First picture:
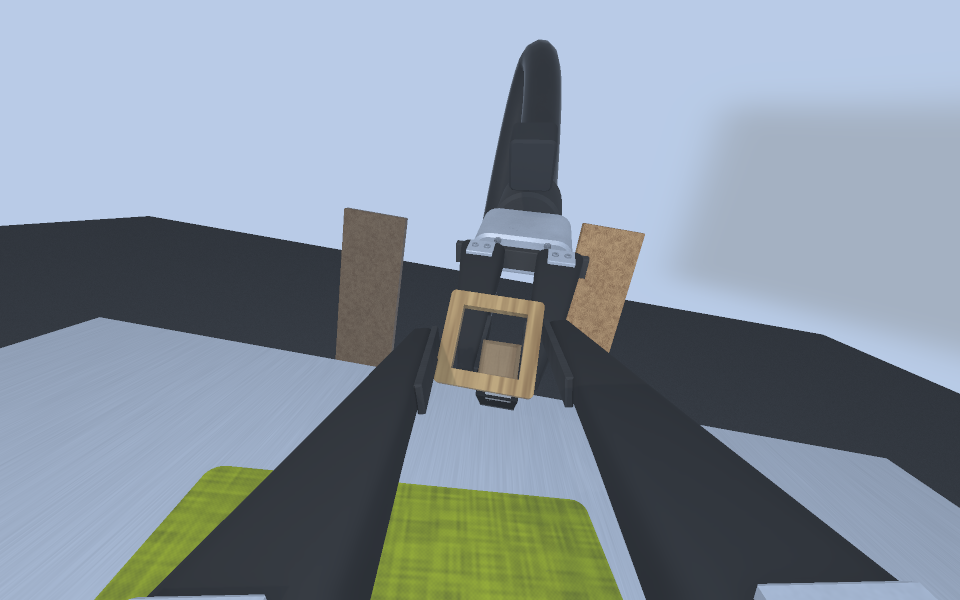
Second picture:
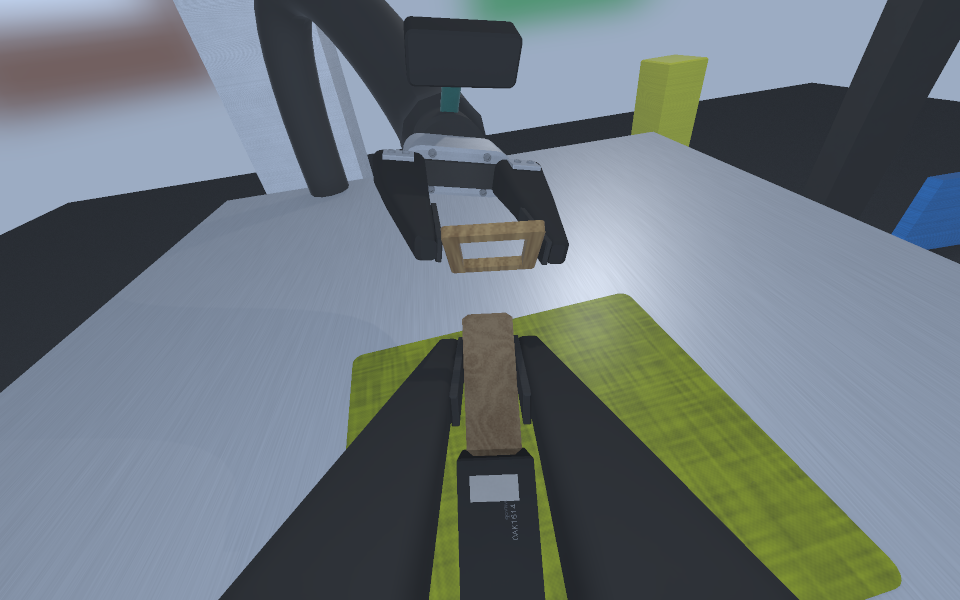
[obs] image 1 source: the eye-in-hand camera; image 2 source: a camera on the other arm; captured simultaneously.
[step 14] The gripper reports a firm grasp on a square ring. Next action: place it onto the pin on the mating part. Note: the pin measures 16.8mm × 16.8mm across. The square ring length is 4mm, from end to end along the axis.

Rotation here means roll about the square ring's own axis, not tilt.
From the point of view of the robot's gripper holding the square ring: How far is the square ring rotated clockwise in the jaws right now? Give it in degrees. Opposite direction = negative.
12.9
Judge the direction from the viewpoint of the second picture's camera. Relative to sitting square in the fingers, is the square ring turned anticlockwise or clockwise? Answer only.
Anticlockwise
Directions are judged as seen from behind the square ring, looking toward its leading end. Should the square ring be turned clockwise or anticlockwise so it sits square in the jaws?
Anticlockwise
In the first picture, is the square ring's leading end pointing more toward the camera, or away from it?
Away
